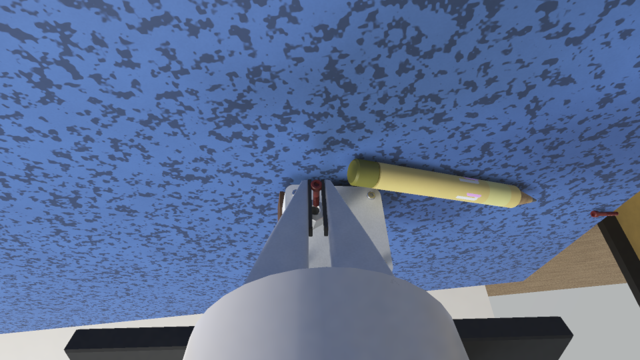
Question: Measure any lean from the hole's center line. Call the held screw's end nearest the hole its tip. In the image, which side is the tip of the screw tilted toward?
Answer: Right
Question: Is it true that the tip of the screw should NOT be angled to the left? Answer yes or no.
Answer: no
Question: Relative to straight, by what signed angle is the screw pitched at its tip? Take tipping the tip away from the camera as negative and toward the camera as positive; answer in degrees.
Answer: -3°
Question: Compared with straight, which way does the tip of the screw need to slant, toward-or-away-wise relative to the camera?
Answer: Toward the camera
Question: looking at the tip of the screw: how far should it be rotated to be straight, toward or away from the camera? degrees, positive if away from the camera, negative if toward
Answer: -3°
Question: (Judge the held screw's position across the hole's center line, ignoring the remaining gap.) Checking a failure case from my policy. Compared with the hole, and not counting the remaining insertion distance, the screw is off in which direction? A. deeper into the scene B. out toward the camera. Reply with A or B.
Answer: A
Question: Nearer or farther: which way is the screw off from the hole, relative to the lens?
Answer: Farther
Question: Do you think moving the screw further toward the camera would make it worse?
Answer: No
